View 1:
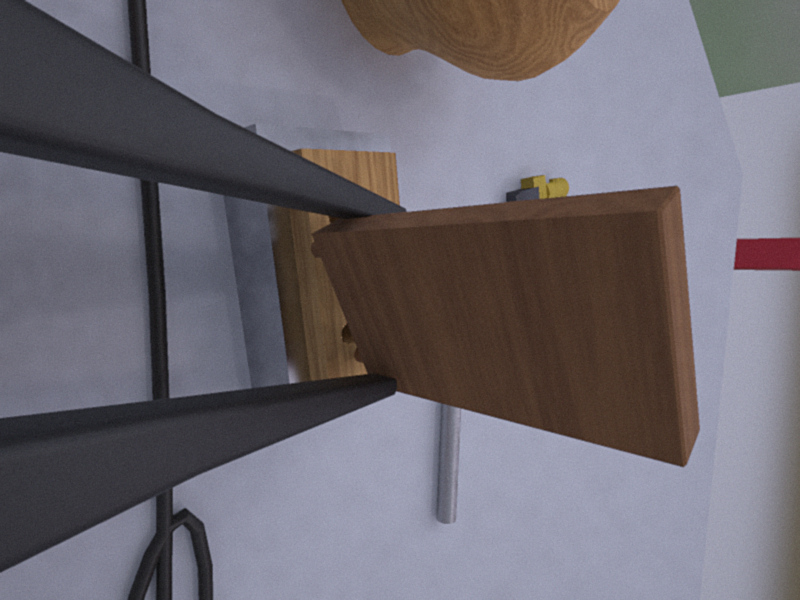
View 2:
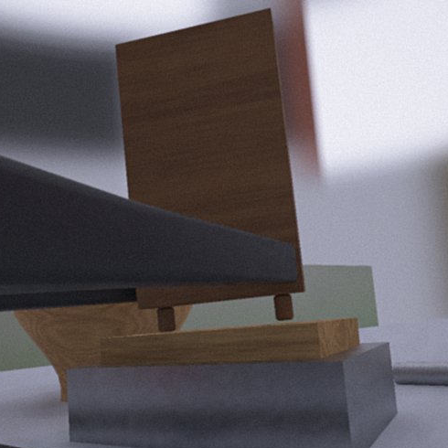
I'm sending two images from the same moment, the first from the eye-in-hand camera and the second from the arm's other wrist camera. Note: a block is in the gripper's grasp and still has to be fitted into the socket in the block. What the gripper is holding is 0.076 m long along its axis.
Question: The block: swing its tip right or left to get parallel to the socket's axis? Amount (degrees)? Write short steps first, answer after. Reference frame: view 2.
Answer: Tip at (224, 326)
50 mm back along its center line: (204, 130)
If it were straight, that would be at (209, 132)
The difference has a component of 4.6 px left
At about 3.89 px/mm, that's 4.6 / 3.89 = 1.2 mm
Its back end leans asin(1.2 / 50) = 1° that way, so its tip points right
Final answer: 1° left
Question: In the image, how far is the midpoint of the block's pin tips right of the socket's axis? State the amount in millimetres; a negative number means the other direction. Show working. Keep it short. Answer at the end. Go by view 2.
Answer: Tip at (224, 326), socket at (210, 329)
Gap along the axis ≈ 0.6 mm
Pushed straight in, it lands at (224, 328)
Its miss has a component of 14.4 px right
Scale that way ≈ 3.96 px/mm
Offset = 14.4 / 3.96 = 3.6 mm
Final answer: 3.6
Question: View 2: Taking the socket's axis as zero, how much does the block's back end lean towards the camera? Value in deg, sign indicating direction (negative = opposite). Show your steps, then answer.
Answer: If it were straight, the block would be seen about 90° from end-on
It's seen about 88° from end-on
Its back end leans 90 - 88 = 2° towards the camera, so its tip points away from the camera
Final answer: 2
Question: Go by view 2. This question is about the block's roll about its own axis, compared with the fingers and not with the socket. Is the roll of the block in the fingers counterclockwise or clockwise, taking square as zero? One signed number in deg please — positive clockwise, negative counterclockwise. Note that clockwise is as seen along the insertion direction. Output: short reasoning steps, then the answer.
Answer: Across its tip, its midline runs from (159, 332) to (293, 319)
Square in the fingers, that would run from (179, 329) to (280, 322)
So it's rolled about 31° counterclockwise
Final answer: -31
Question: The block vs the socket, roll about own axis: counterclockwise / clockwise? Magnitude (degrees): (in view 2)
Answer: 18° counterclockwise
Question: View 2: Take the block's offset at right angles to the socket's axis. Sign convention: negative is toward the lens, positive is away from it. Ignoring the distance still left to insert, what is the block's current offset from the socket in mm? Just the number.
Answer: -6.2
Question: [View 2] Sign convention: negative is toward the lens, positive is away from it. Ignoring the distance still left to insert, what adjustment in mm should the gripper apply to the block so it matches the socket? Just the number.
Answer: 6.2
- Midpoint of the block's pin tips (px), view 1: (338, 303)
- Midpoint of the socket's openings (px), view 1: (344, 276)
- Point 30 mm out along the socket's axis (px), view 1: (439, 279)
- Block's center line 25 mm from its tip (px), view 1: (413, 311)
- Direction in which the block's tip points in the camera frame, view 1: [-0.71, -0.05, 0.70]
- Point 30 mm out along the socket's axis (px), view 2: (202, 216)
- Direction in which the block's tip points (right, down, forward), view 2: [0.10, 0.99, -0.09]
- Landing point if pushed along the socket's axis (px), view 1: (337, 303)
